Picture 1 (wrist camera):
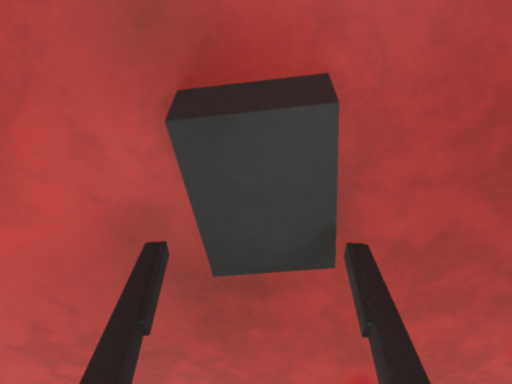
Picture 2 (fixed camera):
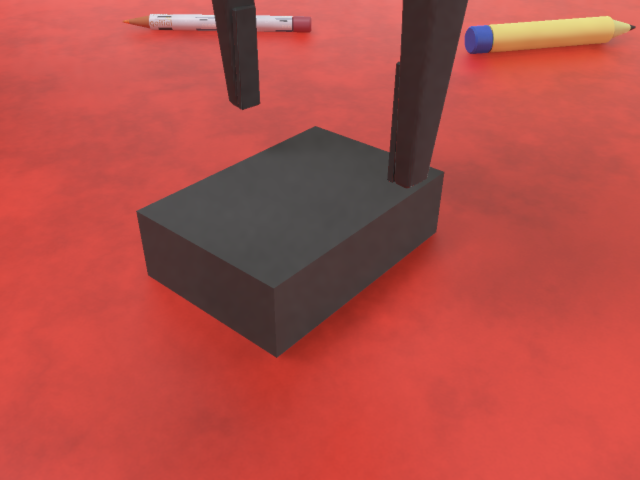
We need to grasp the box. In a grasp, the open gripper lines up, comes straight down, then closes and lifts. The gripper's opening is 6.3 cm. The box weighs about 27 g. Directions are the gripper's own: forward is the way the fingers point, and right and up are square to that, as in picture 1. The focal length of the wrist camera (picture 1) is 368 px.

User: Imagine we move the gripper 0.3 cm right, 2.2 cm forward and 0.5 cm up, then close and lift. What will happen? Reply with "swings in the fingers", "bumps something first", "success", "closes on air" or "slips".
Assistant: success

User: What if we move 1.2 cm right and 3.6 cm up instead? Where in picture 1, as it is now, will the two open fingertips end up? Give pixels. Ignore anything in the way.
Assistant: (190, 166) and (404, 167)

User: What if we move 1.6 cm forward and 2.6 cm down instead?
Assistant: (183, 260) and (328, 261)

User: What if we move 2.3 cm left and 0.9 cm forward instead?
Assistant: (111, 228) and (278, 229)

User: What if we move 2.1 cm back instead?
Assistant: (155, 299) and (357, 301)
